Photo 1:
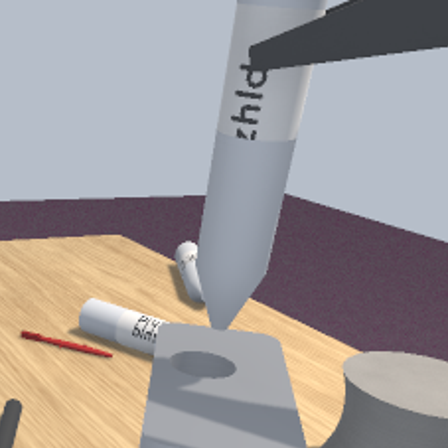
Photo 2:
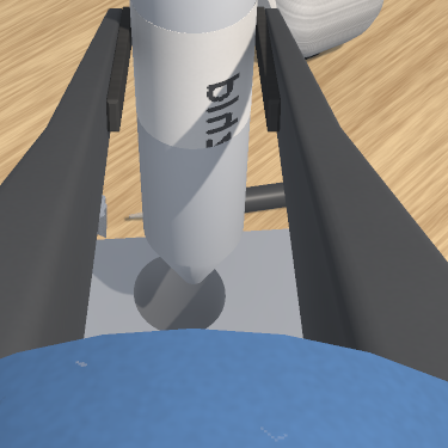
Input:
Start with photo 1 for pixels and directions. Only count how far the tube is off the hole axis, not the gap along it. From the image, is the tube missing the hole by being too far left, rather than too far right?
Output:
No

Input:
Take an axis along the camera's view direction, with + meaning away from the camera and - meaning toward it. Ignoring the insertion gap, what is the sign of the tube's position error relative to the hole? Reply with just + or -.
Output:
+

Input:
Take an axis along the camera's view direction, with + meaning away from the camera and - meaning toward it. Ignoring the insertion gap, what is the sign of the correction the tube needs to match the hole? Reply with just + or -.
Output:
-

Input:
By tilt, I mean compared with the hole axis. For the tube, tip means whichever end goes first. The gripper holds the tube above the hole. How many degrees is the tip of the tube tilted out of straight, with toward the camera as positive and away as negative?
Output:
-4°

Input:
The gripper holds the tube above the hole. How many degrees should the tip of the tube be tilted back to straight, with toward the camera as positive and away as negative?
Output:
+4°

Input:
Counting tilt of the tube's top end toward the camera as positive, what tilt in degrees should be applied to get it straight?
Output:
-4°
